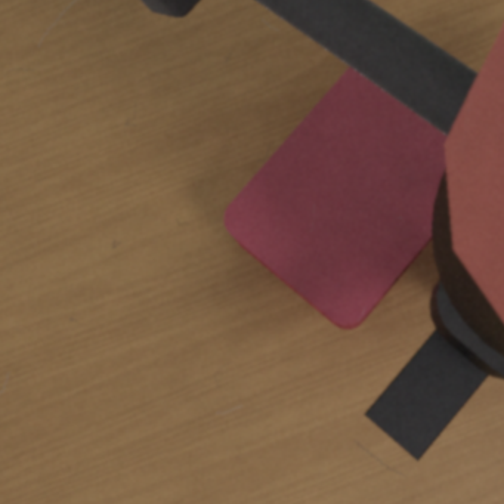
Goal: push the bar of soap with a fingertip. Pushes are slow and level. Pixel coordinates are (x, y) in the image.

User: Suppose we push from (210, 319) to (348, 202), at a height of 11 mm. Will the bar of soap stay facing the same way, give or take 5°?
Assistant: Yes
